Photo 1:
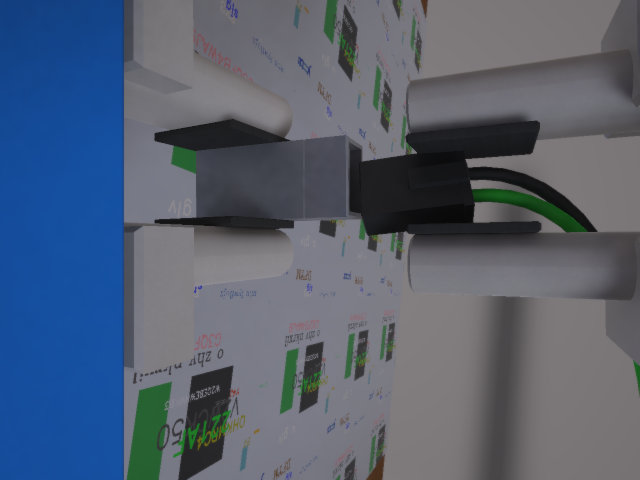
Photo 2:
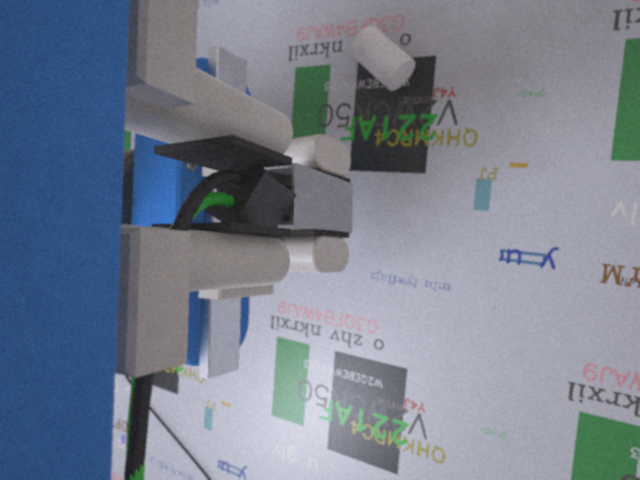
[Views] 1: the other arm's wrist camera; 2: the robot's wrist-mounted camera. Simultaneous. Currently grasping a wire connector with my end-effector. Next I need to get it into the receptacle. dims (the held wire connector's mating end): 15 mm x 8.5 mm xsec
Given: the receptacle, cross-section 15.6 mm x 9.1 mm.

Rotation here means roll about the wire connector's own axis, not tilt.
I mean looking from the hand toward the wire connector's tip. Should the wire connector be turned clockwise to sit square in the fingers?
no
